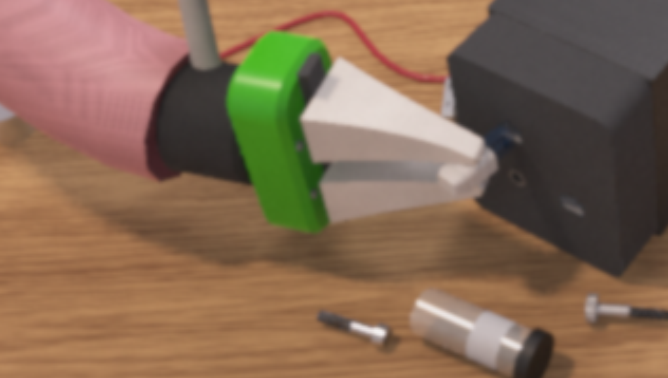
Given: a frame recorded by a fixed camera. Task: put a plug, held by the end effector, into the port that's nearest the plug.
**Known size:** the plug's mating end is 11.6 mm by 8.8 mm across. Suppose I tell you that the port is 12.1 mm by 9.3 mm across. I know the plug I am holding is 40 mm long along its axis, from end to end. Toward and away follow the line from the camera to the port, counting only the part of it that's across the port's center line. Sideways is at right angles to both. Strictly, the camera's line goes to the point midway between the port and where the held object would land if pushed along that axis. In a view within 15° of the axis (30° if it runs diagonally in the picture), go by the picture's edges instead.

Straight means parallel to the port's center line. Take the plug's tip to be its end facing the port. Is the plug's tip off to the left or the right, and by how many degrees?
The right, 6.3°
